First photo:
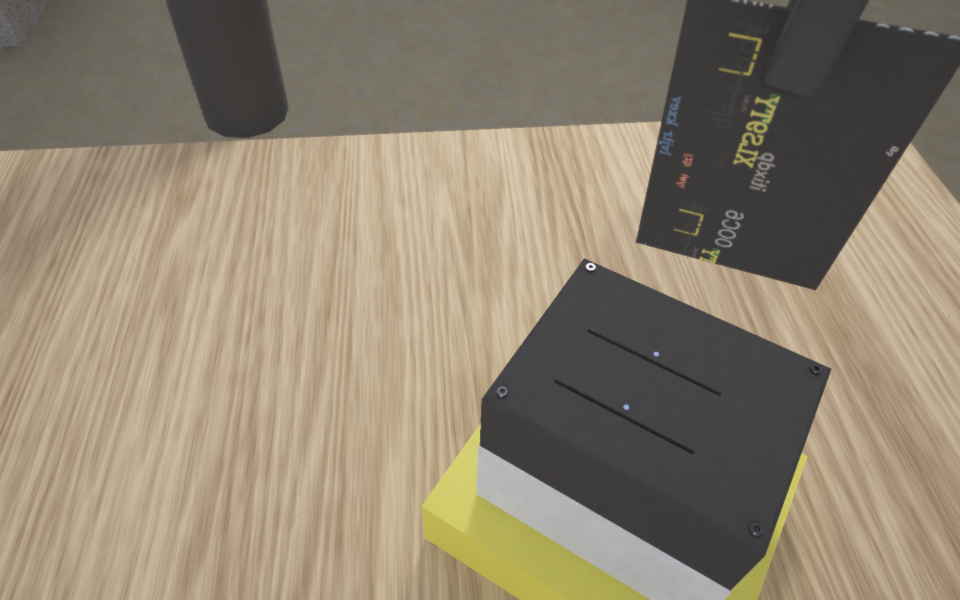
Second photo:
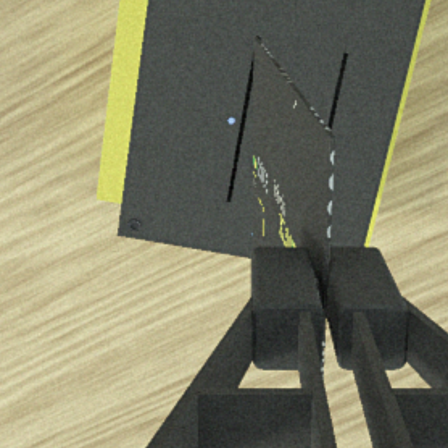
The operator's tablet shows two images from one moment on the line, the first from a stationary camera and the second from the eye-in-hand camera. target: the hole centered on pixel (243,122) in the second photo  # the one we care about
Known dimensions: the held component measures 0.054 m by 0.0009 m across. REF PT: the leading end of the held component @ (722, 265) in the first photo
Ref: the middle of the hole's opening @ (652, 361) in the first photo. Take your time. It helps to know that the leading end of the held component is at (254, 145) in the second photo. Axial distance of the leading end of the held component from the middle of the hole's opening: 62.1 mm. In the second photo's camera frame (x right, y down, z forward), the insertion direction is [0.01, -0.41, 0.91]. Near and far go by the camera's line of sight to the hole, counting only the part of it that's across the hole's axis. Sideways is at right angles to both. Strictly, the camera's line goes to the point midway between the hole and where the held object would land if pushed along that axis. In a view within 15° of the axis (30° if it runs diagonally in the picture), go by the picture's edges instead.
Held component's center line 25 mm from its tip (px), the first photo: (744, 212)
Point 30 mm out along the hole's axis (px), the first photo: (670, 312)
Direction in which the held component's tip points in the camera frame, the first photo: [0.06, 0.54, 0.84]
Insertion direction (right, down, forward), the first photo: [-0.02, 0.63, 0.77]
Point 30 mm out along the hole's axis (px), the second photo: (241, 147)
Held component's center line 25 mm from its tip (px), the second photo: (269, 176)
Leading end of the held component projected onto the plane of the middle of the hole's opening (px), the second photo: (254, 93)
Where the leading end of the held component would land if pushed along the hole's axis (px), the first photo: (674, 376)
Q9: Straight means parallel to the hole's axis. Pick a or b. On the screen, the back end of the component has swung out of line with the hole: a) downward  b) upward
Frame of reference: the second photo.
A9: a
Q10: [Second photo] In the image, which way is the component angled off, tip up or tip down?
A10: Tip up
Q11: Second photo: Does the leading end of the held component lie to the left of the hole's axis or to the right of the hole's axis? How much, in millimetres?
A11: 3.7 mm right
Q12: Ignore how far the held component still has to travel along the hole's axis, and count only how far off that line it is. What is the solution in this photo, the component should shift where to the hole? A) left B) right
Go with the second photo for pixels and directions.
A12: A
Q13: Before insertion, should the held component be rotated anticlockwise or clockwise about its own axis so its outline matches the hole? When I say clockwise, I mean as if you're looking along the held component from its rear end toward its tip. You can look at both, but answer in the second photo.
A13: Clockwise
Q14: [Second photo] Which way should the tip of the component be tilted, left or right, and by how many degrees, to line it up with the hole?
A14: Right, 8 degrees
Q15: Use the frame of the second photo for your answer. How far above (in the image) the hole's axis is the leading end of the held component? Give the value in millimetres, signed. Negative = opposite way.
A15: 9.2
